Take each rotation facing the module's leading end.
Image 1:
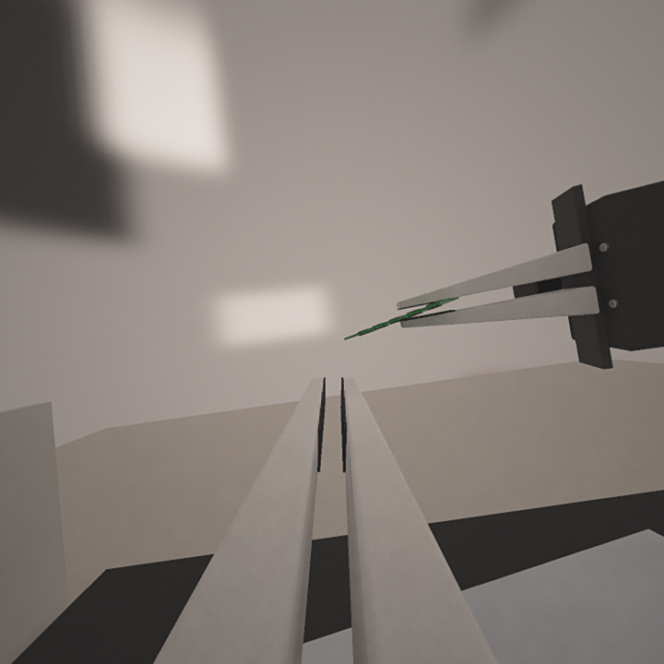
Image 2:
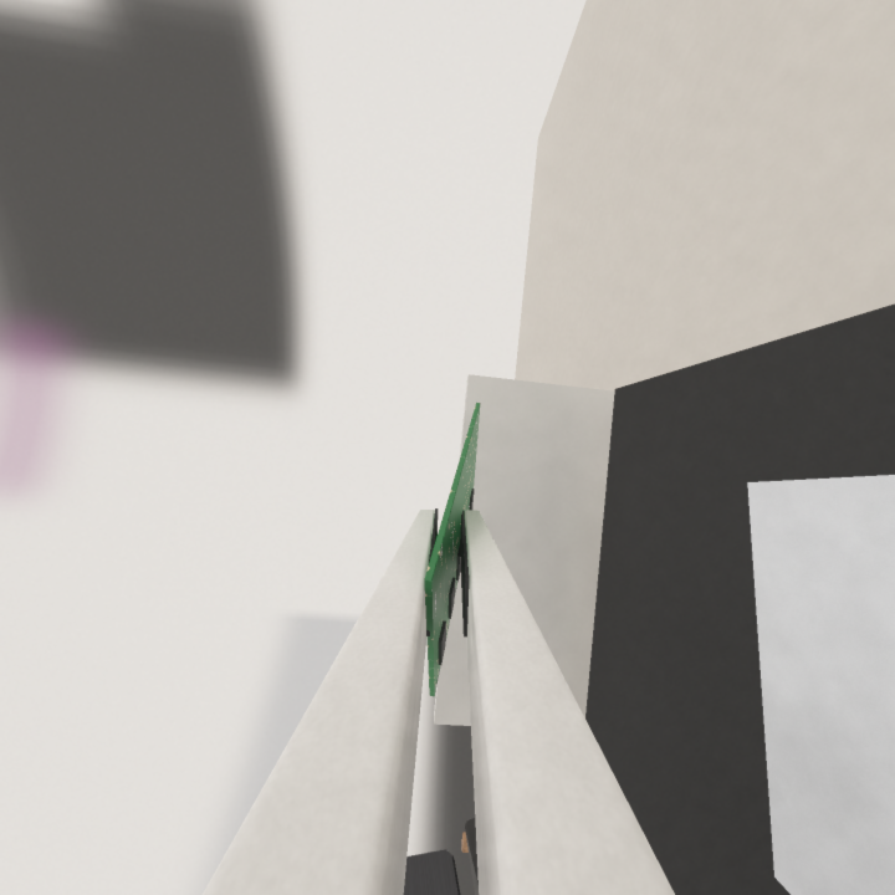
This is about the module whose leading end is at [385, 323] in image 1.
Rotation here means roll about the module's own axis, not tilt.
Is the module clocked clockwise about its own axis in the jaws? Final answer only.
No

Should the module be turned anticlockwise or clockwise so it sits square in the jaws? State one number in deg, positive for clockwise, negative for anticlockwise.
10.8
